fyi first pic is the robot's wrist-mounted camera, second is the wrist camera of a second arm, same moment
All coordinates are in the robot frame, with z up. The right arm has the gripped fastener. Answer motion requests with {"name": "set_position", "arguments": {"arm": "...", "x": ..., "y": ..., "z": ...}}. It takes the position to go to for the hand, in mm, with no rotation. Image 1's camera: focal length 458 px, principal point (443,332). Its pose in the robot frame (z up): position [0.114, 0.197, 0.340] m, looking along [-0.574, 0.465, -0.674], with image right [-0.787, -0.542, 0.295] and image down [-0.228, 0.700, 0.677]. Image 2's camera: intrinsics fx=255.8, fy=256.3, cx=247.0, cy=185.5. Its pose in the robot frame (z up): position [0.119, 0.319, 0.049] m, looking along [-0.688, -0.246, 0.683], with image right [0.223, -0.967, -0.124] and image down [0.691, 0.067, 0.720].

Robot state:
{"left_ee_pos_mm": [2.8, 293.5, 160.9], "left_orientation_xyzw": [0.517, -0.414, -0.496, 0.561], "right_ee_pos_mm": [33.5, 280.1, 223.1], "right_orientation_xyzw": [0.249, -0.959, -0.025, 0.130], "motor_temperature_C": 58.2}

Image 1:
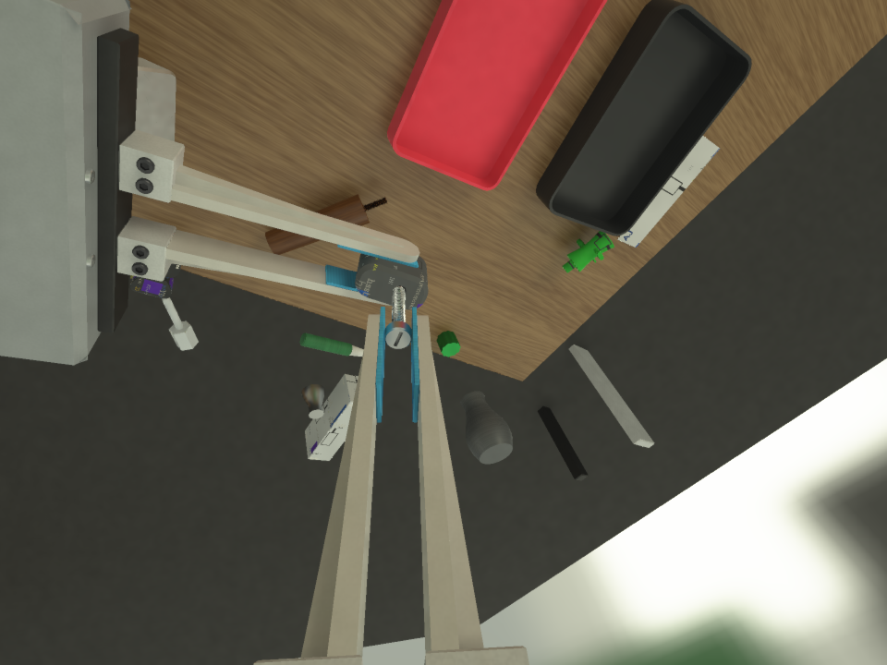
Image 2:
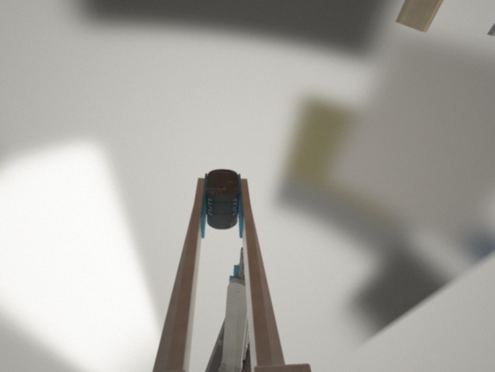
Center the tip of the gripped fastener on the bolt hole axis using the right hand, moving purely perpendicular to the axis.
{"name": "set_position", "arguments": {"arm": "right", "x": 25.9, "y": 294.0, "z": 225.4}}
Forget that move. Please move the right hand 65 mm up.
{"name": "set_position", "arguments": {"arm": "right", "x": 33.5, "y": 280.1, "z": 288.1}}
